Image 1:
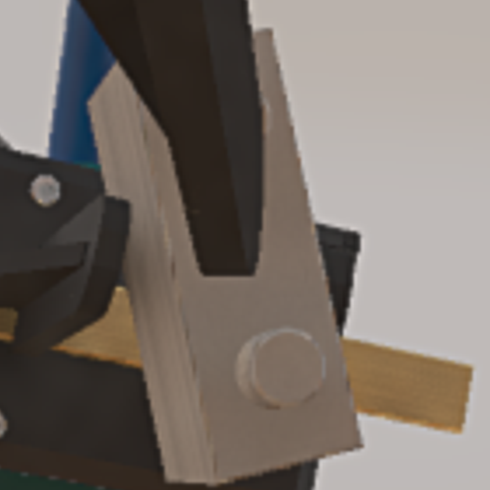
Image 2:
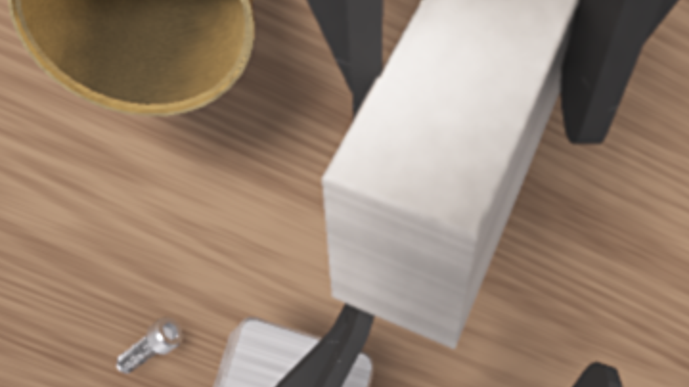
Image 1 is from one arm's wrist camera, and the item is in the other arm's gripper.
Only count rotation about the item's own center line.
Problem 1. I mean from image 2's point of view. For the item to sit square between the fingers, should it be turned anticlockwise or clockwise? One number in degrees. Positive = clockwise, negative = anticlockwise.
-24.1
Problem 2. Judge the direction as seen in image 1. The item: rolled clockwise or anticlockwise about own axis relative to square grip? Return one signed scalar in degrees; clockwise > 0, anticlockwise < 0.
-24.1
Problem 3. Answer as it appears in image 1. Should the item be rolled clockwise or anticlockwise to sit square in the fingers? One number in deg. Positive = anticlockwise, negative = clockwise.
-24.1
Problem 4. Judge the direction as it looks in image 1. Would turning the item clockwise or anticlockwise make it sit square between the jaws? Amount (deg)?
clockwise, 24.1°
